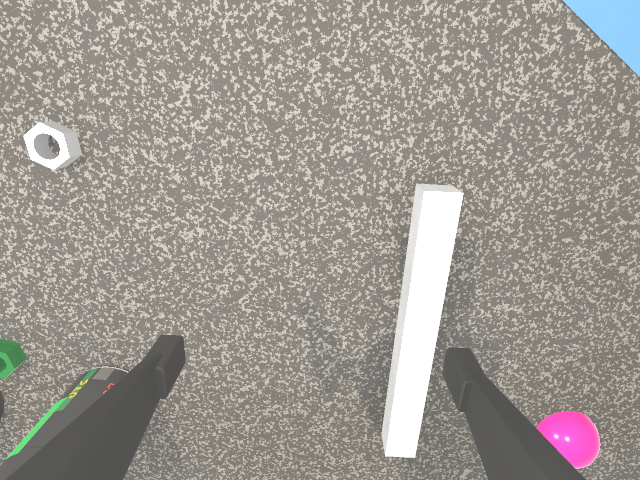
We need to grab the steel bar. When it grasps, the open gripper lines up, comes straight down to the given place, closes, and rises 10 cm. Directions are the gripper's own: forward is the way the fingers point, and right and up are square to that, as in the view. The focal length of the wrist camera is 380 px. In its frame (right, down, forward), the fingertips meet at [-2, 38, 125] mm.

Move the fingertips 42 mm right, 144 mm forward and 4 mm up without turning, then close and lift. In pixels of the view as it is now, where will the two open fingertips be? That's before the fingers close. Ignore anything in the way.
[319, 217] and [444, 222]

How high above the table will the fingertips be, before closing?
9 mm

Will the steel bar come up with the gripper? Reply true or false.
false

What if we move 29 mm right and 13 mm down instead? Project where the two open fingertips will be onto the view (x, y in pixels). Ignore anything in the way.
[273, 384] and [523, 395]

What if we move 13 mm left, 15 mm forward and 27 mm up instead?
[156, 253] and [406, 264]

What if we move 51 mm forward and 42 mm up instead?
[219, 188] and [423, 197]

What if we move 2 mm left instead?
[180, 349] and [438, 360]
